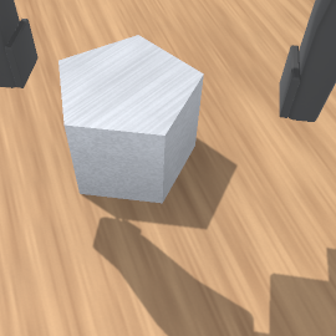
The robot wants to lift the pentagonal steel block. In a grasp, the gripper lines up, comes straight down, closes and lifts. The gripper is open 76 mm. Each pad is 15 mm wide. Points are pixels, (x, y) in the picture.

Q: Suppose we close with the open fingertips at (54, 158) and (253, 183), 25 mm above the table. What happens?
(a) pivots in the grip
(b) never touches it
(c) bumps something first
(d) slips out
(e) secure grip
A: d
